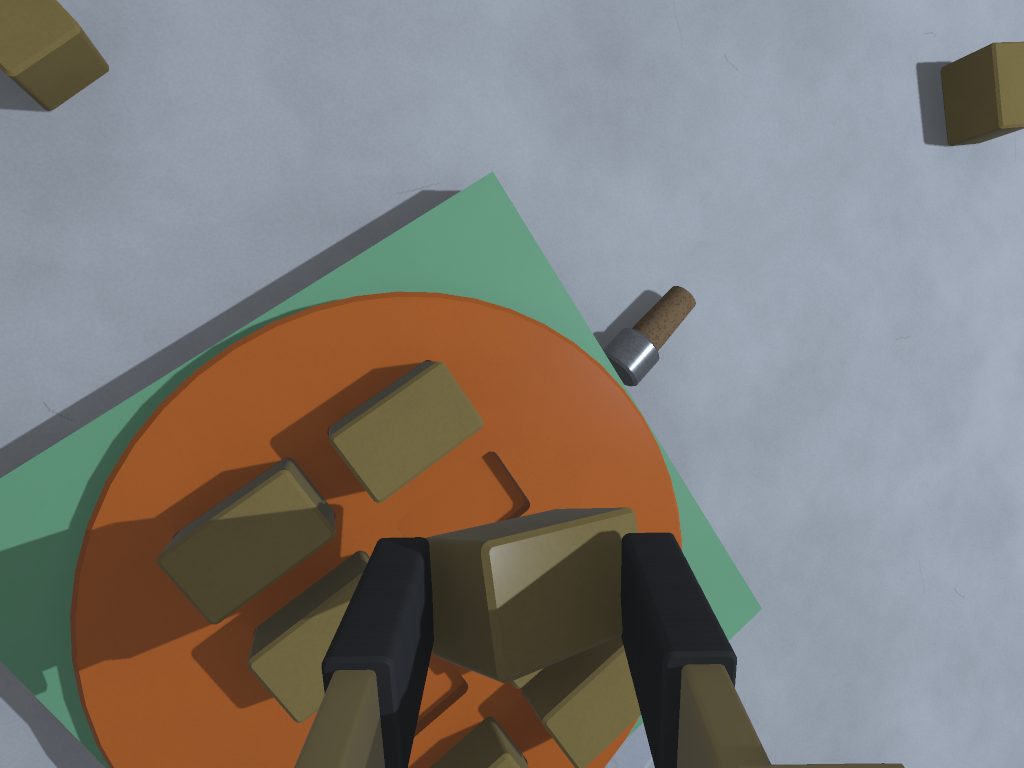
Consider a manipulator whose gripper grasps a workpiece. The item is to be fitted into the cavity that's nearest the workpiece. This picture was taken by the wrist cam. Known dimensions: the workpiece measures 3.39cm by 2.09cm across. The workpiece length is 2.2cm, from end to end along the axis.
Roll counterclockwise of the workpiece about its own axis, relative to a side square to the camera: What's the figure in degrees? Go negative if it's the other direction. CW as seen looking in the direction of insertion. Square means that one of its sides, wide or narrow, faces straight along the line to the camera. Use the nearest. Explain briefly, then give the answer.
Across its leading end, its midline runs from (494, 526) to (508, 626)
Square to the camera, that would run from (508, 526) to (494, 628)
So it's rolled about 19° counterclockwise
=> 19
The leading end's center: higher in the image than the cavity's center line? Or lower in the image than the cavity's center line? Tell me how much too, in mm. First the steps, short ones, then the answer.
Leading end at (501, 576), cavity at (465, 514)
Gap along the axis ≈ 56.4 mm
Pushed straight in, it lands at (445, 508)
Its miss has a component of 7.6 px up in the image
Scale that way ≈ 3.47 px/mm
Offset = 7.6 / 3.47 = 2.2 mm
=> 2.2 mm higher
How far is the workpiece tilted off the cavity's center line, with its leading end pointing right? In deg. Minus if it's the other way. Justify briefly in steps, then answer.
Leading end at (501, 576)
20 mm back along its center line: (568, 585)
If it were straight, that would be at (536, 618)
The difference has a component of 34.7 px right
At about 5.7 px/mm, that's 34.7 / 5.7 = 6.1 mm
Its tail end leans asin(6.1 / 20) = 18° that way, so its leading end points left
=> -18
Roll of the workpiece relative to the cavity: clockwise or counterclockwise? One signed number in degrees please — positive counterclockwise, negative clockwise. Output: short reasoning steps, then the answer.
Across its leading end, its midline runs from (494, 526) to (508, 626)
Matched to the cavity, that would run from (474, 538) to (527, 612)
So it's rolled about 31° clockwise
=> -31
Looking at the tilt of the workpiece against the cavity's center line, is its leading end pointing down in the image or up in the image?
down
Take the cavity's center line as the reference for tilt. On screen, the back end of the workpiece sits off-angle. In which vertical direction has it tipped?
Up
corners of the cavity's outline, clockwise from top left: (393, 523), (492, 448), (532, 506), (438, 582)
